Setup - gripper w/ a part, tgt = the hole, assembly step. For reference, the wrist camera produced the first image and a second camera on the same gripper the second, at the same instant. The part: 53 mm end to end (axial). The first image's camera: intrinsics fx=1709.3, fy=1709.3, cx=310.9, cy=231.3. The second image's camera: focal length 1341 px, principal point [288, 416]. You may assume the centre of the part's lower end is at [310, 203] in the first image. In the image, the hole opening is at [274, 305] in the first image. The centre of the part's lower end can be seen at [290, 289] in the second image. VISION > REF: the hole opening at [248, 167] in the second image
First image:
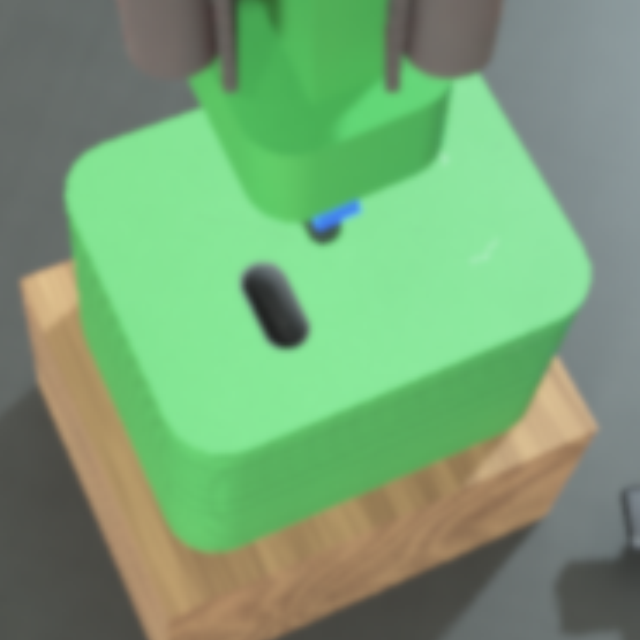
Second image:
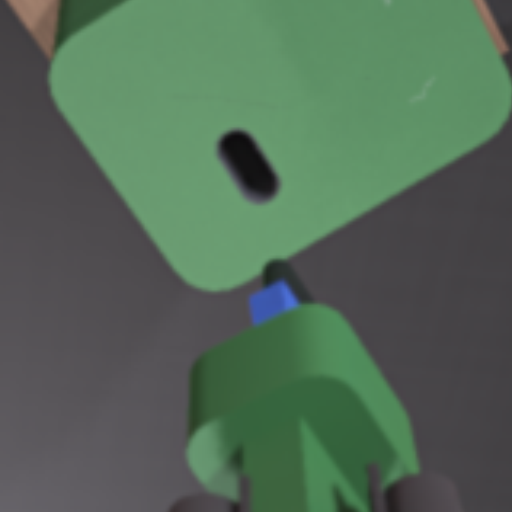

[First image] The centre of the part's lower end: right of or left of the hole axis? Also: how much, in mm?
2.1 mm right

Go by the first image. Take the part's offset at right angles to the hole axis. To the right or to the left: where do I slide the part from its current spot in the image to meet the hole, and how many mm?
To the left, 2.1 mm

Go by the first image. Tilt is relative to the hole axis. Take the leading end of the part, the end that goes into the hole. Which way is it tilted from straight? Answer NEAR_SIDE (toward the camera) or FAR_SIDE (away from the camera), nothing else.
FAR_SIDE

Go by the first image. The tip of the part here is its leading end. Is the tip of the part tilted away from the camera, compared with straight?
Yes

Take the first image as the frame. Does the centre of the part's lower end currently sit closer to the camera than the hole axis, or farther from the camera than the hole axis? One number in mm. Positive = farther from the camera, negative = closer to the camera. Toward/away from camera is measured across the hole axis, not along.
-3.1

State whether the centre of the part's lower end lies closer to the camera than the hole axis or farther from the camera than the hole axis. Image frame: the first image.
closer
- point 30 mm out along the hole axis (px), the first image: [292, 160]
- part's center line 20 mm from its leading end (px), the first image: [310, 97]
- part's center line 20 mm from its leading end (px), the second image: [300, 397]
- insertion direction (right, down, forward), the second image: [-0.11, -0.52, 0.85]
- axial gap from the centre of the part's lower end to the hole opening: 28.3 mm
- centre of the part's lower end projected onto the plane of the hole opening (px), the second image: [264, 190]
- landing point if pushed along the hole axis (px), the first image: [290, 335]
